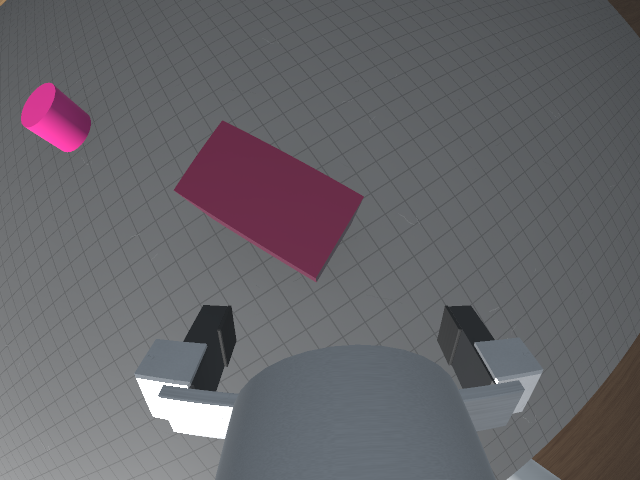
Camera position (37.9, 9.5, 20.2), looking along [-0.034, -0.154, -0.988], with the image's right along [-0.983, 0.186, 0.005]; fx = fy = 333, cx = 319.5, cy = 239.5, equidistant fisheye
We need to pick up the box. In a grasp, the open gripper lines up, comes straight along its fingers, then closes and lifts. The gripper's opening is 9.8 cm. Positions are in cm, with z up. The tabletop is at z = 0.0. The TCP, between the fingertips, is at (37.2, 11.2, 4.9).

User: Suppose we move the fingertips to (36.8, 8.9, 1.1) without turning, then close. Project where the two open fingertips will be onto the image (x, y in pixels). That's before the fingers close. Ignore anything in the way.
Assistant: (251, 277) and (417, 278)

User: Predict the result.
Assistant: A finger catches its edge, and pushes it aside.
